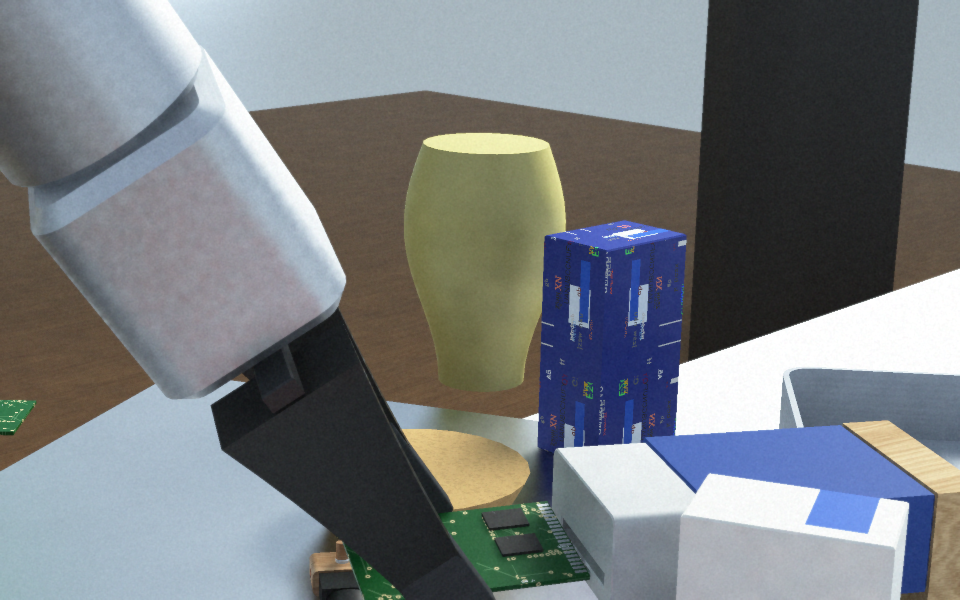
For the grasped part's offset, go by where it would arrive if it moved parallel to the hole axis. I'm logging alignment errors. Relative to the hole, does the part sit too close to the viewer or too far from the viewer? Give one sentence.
It sits too far from the viewer.
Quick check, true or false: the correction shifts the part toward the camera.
True
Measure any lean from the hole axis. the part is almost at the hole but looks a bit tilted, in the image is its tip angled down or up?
its tip is angled up.
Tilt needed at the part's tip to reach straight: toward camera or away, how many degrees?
Toward, 2°
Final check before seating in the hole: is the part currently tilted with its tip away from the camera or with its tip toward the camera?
It is tilted with its tip 2° away from the camera.
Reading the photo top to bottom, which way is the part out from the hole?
Toward the top
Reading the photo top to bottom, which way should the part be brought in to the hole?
Toward the bottom
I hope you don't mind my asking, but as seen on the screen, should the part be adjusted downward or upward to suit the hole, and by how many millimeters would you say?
Downward, 3.8 mm
